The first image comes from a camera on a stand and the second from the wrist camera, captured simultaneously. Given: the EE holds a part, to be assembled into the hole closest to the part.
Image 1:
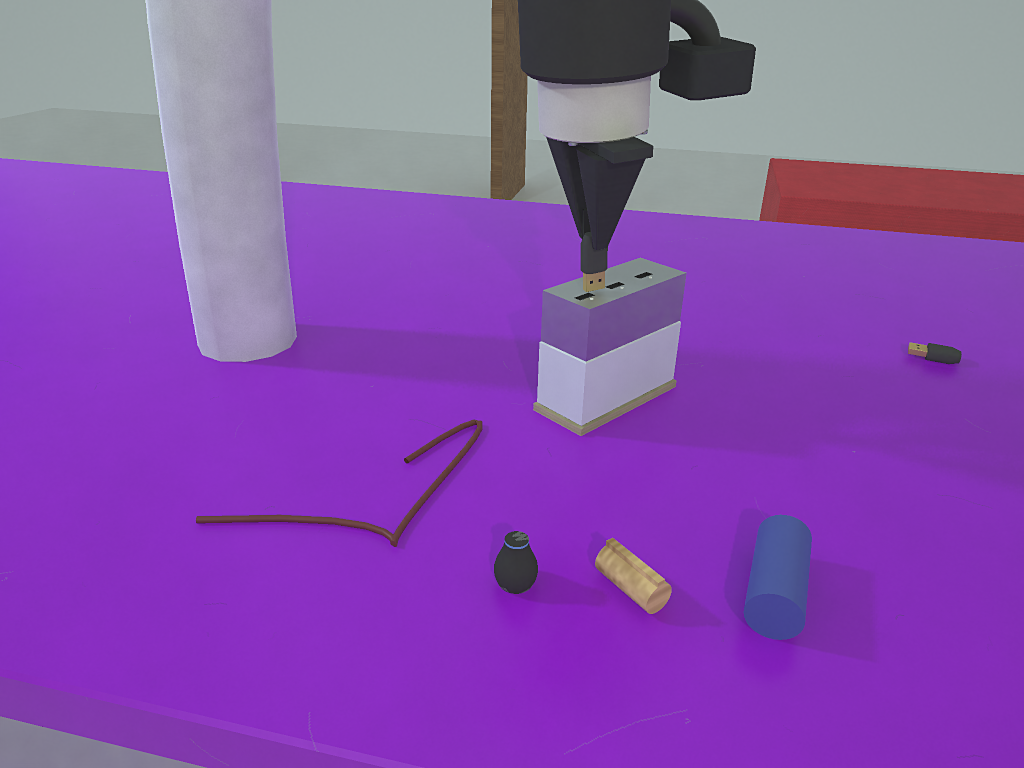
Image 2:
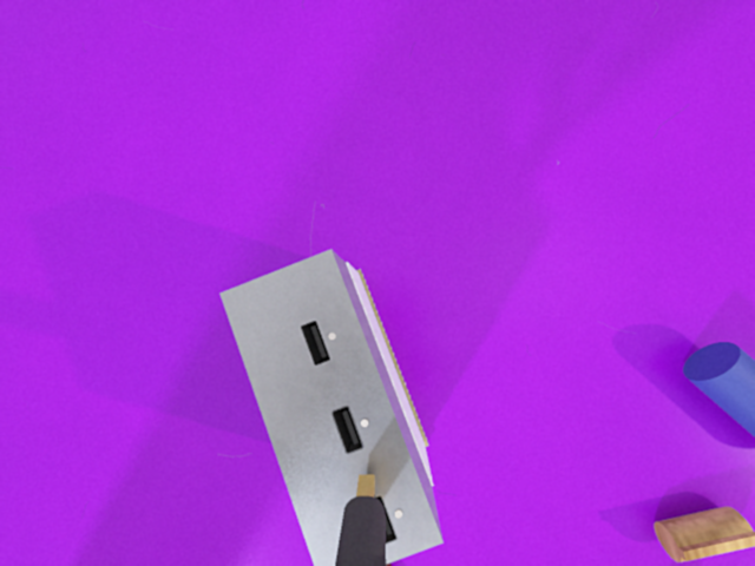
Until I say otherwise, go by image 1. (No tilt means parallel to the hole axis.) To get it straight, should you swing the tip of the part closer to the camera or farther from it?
closer
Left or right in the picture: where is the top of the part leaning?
Left
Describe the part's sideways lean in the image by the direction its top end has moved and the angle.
Left, 3.7°
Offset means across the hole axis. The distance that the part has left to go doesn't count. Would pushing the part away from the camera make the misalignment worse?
Yes
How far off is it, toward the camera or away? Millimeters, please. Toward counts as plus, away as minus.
-7.1 mm
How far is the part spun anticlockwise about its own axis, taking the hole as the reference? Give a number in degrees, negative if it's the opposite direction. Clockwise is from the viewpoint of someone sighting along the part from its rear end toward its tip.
-21.9
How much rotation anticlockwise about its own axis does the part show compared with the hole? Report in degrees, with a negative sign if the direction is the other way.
-21.9
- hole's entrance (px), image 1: (584, 296)
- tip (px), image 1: (593, 288)
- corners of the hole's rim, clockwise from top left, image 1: (573, 297), (588, 292), (595, 295), (580, 300)
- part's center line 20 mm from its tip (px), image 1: (594, 256)
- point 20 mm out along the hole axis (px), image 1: (586, 263)
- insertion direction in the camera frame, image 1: [-0.02, 0.88, 0.48]
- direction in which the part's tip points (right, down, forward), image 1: [0.05, 0.84, 0.54]
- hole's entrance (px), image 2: (380, 520)
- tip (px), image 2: (366, 495)
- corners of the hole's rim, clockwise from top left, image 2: (364, 501), (381, 495), (397, 539), (380, 545)
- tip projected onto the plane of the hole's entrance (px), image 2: (367, 491)
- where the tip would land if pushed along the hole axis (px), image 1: (593, 292)
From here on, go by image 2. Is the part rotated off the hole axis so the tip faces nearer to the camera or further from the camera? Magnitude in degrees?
nearer, 5.1 degrees
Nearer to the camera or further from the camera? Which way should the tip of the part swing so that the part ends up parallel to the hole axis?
further
